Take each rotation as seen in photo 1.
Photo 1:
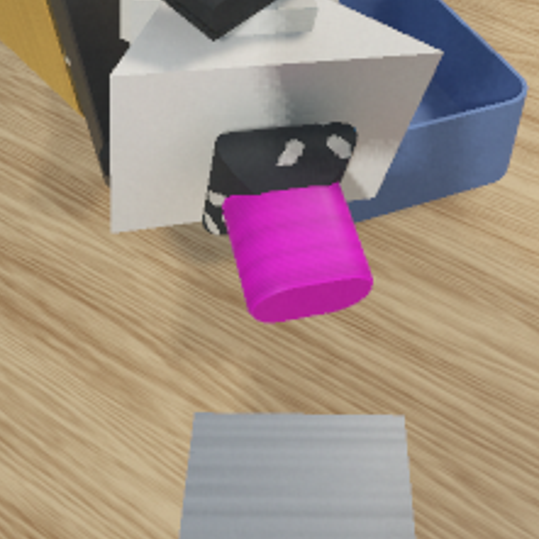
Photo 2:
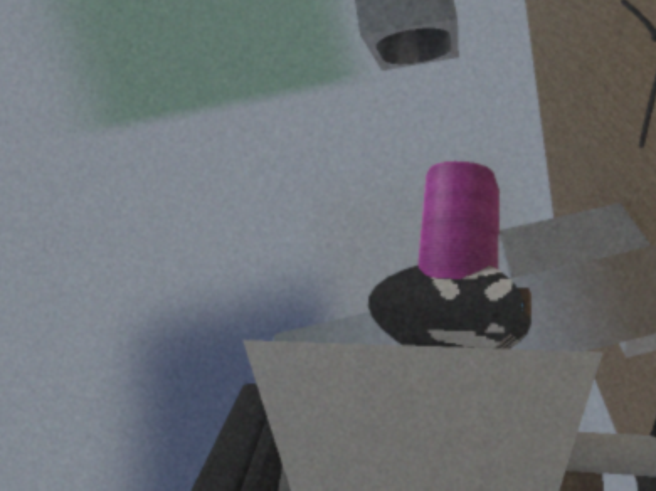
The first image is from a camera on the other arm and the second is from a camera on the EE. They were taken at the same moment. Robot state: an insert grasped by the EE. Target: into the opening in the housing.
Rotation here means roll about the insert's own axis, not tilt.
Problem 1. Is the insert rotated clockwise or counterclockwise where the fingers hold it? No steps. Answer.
Clockwise
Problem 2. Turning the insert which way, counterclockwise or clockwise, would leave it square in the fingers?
Counterclockwise
